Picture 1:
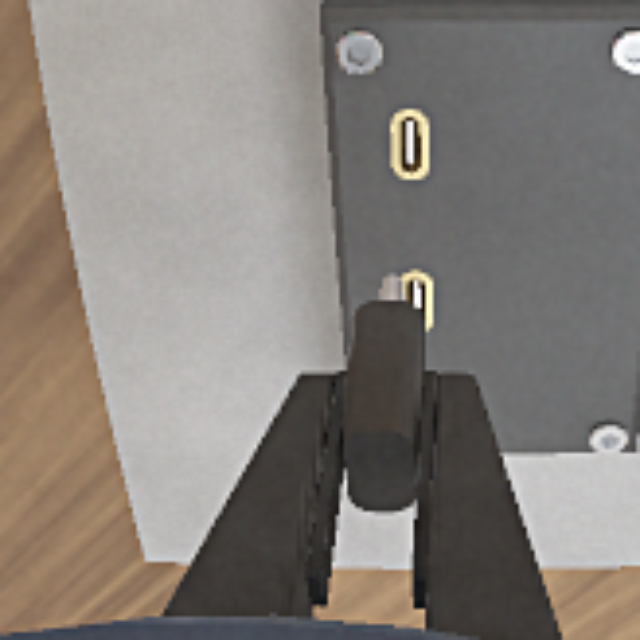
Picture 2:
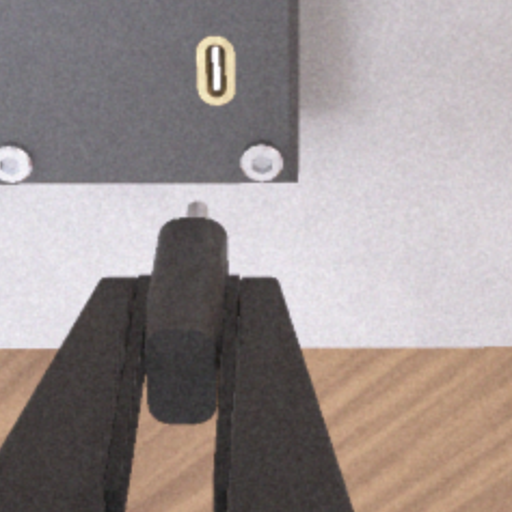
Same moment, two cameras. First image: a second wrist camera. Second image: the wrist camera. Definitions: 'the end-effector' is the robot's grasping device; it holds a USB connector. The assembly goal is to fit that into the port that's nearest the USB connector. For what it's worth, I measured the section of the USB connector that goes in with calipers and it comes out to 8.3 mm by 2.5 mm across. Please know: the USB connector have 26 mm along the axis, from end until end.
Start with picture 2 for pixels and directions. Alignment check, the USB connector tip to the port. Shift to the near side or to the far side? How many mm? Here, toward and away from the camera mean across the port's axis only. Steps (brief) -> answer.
Picture 2: tip at (198, 231), port at (215, 71)
Picture 1: tip at (394, 303), port at (410, 145)
Let g be the gap along the axis, d the offset away from picture 2's camera, and s the offset to the right in picture 2
s ≈ -0.1 mm
In picture 2 it looks 18.4 mm out along the axis: 0.46 g + 0.89 d = 18.4
In picture 1 it looks 17.8 mm out along the axis: 0.44 g - 0.9 d + 0.01 s = 17.8
Solving: g = 40.2 mm, d = -0.1 mm
Answer: Far side, 0.1 mm
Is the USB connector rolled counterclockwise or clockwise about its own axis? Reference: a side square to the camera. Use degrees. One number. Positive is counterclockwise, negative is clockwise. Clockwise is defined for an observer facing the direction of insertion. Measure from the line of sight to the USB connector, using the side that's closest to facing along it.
+8
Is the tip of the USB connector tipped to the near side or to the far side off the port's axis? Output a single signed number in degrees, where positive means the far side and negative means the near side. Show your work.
Tip at (198, 231)
20 mm back along its center line: (185, 337)
If it were straight, that would be at (186, 347)
The difference has a component of 10.2 px to the near side
At about 7.82 px/mm, that's 10.2 / 7.82 = 1.3 mm
Its back end leans asin(1.3 / 20) = 4° that way, so its tip points to the far side
Answer: +4
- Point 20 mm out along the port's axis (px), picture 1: (402, 215)
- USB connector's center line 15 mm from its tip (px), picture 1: (386, 393)
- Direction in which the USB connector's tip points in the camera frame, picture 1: [0.00, -0.55, 0.84]
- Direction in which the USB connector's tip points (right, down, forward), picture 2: [0.00, -0.44, 0.90]
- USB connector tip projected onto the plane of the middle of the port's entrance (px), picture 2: (215, 70)
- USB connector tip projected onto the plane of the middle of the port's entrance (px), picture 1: (411, 145)
